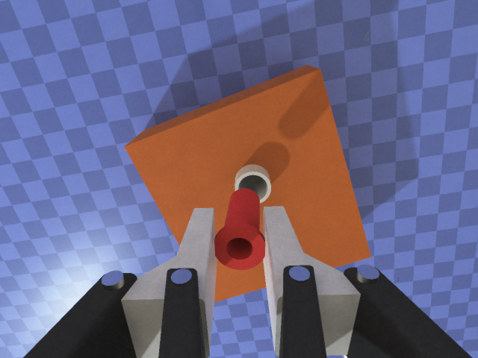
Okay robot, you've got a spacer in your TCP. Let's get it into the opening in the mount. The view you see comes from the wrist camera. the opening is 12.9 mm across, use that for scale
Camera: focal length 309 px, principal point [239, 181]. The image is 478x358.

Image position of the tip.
[244, 202]

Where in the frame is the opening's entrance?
[252, 188]

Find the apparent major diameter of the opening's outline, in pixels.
29 px

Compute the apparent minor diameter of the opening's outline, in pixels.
26 px

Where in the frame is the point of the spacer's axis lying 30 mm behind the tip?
[239, 247]

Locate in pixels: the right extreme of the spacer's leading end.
[260, 202]

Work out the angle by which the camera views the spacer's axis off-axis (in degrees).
28°

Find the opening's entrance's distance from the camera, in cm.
13.6 cm

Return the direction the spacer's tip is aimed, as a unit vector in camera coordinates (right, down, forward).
[0.07, -0.41, 0.91]

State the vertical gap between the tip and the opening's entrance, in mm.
12.3 mm

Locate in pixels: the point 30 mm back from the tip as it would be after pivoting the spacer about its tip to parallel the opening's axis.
[244, 246]

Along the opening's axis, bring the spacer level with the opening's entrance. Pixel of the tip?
[244, 189]

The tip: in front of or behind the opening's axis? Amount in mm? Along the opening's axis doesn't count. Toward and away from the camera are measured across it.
behind, 0.1 mm

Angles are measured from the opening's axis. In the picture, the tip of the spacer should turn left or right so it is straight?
left

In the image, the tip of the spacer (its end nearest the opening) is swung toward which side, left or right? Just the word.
right

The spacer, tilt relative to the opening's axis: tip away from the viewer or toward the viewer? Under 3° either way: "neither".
neither

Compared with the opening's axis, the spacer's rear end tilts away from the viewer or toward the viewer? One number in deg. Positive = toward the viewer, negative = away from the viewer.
-1

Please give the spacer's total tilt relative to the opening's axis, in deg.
3°
